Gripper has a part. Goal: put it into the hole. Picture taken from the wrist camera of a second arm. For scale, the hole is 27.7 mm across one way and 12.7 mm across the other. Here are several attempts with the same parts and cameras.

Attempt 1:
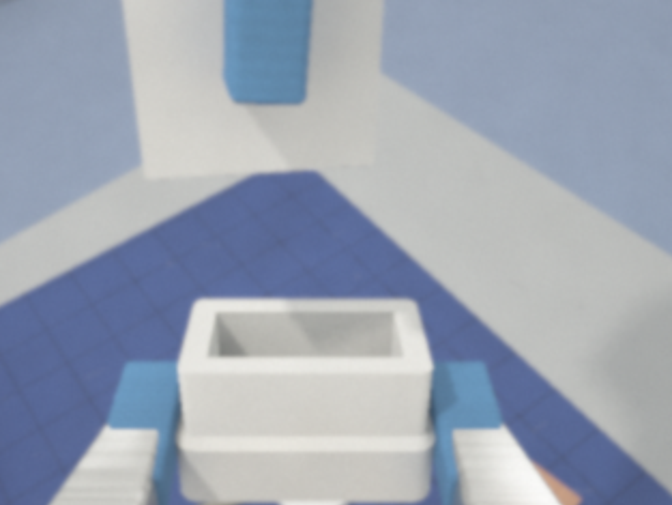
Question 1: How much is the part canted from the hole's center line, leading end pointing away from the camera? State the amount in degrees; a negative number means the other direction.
+1
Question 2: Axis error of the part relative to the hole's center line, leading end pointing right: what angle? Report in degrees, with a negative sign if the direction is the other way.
0
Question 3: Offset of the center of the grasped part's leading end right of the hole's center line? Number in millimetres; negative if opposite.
-6.2
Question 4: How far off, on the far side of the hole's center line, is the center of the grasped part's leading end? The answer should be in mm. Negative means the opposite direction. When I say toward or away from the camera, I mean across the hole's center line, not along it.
-3.4
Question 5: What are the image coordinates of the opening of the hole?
[305, 333]
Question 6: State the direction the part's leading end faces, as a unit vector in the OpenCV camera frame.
[0.00, 0.84, 0.54]
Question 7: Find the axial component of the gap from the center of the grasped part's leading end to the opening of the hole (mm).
28.2

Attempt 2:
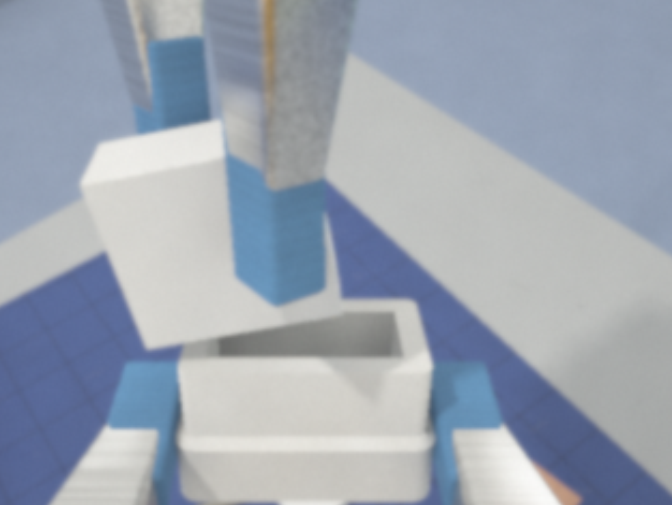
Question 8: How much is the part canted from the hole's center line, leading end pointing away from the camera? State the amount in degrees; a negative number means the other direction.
+5
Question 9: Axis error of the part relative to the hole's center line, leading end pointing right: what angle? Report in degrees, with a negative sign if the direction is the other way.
+11
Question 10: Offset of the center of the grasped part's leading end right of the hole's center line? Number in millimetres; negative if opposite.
-8.5
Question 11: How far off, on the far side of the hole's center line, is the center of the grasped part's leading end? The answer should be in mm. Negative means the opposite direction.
-2.2
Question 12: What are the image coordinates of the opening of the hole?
[305, 333]
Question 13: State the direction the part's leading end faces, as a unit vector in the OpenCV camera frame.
[0.19, 0.79, 0.59]
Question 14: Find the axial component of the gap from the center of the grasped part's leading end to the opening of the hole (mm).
5.9

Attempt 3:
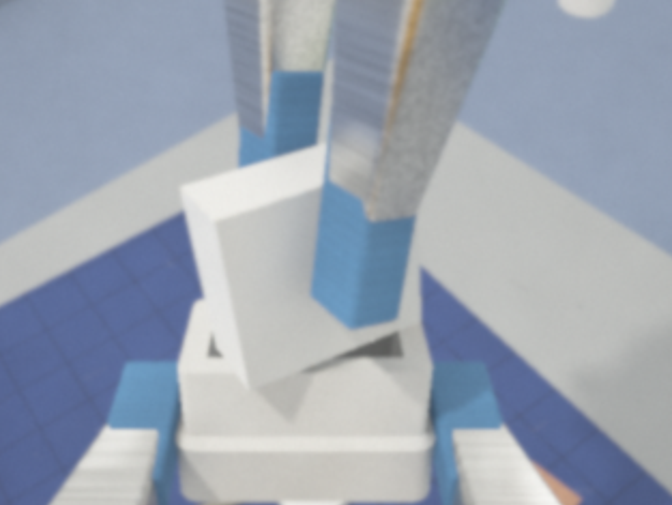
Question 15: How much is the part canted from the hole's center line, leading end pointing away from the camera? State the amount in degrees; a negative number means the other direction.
+3
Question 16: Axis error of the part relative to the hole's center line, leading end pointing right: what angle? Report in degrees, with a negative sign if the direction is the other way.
+7
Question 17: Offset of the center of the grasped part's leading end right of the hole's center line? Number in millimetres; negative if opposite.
+2.0
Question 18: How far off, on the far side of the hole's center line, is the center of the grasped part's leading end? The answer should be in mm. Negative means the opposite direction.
-3.4
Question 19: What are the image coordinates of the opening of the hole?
[305, 333]
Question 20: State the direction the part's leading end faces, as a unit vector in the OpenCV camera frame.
[0.11, 0.82, 0.56]
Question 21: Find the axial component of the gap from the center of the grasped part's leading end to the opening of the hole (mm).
1.9

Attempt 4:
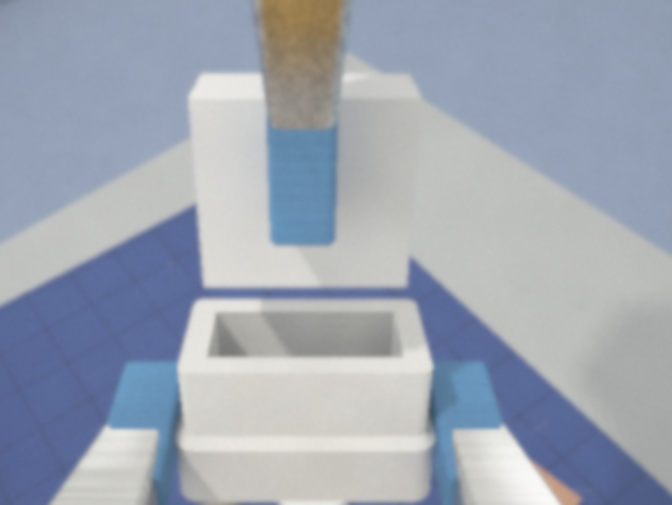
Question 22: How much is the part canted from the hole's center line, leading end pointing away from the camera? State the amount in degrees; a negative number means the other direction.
0
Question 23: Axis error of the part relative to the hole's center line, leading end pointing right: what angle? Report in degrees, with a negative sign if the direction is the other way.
0
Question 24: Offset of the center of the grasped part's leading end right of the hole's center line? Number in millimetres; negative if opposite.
0.0
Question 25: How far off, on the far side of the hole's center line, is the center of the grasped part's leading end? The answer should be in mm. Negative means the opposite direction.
0.0
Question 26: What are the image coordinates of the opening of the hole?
[305, 333]
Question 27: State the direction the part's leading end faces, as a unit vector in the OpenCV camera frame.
[0.00, 0.85, 0.52]
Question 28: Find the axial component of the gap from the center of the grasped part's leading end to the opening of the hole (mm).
11.0

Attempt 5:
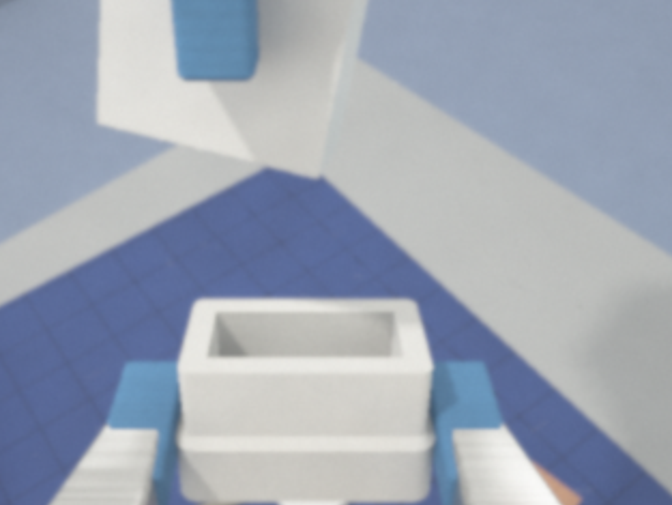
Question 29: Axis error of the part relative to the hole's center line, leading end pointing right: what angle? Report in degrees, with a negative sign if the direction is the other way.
-10
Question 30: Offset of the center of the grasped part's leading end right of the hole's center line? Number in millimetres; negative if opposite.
-10.3
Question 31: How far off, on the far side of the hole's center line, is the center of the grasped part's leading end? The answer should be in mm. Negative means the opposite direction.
-2.6
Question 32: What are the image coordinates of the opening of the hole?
[305, 333]
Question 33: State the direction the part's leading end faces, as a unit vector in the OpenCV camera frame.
[-0.18, 0.84, 0.51]
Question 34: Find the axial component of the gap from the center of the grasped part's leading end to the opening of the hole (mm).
30.2

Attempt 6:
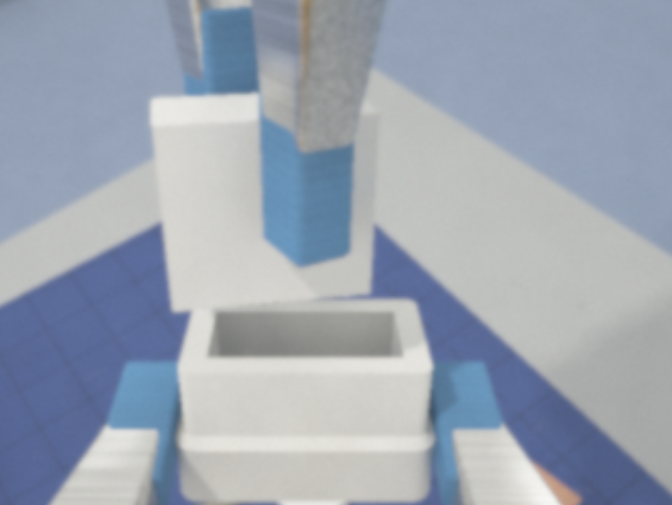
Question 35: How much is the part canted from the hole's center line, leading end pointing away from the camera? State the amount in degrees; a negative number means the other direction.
0
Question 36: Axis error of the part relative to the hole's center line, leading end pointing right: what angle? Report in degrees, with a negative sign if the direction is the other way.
0
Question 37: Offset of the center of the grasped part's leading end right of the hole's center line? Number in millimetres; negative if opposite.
-5.4
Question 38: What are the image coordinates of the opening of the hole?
[305, 333]
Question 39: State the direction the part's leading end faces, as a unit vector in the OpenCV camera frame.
[0.00, 0.85, 0.52]
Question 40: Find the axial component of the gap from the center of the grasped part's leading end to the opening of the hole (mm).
8.5

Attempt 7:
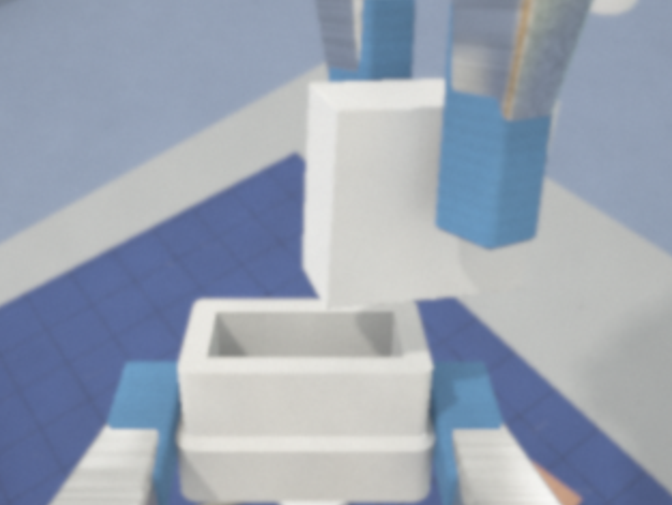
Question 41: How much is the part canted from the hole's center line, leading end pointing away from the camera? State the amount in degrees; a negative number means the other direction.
0
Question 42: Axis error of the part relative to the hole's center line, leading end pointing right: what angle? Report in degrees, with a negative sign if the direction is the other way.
-2
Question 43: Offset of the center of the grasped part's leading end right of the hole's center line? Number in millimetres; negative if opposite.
+14.4
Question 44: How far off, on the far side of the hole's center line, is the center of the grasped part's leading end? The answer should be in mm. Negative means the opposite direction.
-2.2
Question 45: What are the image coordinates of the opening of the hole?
[305, 333]
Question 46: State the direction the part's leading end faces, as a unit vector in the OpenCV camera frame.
[-0.03, 0.85, 0.52]
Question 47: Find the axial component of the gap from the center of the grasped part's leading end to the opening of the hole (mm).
10.9

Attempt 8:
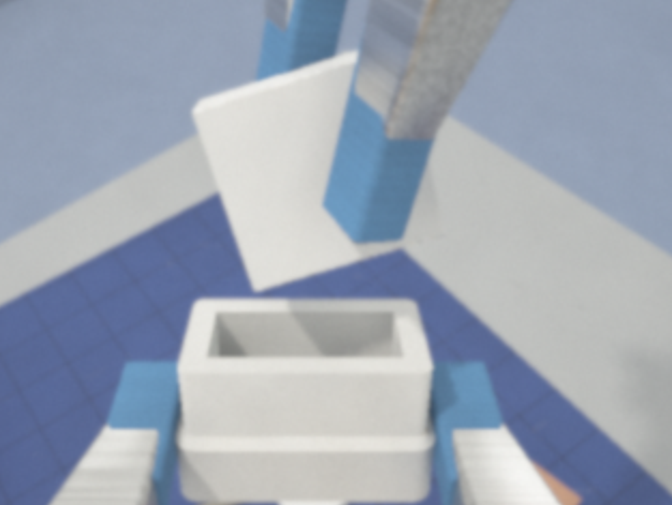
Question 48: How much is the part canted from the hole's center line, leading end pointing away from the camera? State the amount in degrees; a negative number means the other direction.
-7
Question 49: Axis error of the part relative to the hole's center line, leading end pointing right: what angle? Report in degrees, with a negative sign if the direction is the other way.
+17
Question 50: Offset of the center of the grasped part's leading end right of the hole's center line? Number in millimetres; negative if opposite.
+5.5
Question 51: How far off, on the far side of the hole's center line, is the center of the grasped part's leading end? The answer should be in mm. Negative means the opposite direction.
+3.5
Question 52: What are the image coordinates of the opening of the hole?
[305, 333]
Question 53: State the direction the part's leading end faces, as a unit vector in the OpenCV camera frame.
[0.28, 0.87, 0.39]
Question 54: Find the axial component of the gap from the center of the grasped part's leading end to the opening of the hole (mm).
11.9
